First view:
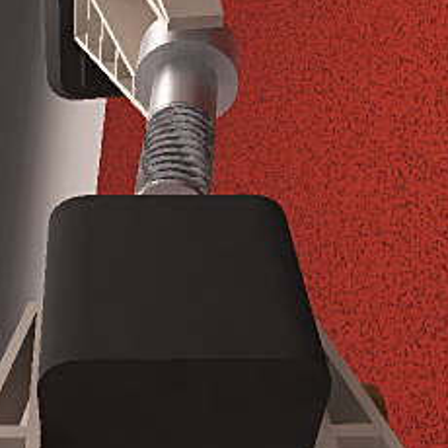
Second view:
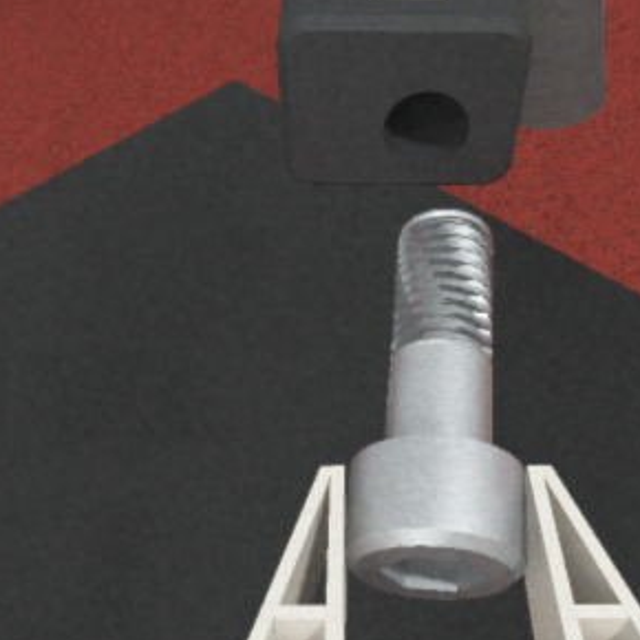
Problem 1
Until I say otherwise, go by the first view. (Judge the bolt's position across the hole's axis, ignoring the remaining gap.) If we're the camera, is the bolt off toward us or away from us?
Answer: away from us
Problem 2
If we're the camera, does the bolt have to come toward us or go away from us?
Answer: toward us
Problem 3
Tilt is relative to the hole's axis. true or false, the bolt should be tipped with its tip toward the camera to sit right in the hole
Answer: true
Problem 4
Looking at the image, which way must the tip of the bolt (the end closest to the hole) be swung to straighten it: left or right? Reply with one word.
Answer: right
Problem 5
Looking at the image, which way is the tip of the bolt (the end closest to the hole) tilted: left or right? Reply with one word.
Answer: left
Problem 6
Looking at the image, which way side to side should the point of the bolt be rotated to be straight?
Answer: Right
